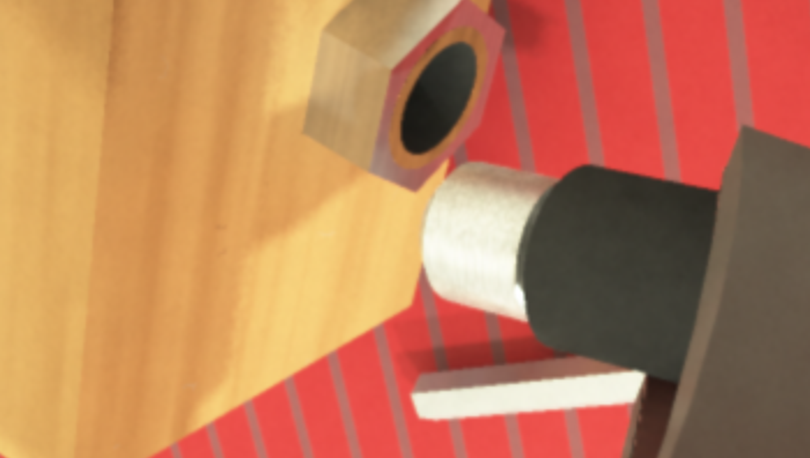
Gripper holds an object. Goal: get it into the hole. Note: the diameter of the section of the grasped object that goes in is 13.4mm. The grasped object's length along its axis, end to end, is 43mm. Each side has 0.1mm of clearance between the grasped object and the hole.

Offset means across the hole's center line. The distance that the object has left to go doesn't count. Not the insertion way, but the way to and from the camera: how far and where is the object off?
17.1 mm too close to the camera

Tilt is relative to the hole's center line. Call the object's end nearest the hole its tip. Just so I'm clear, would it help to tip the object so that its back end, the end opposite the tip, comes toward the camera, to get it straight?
No

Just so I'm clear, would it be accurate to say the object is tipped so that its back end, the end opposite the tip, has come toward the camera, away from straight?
Yes

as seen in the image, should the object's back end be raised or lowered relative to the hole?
it should be lowered.

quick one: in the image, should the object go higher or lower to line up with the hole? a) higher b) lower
a

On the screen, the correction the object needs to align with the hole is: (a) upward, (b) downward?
(a) upward
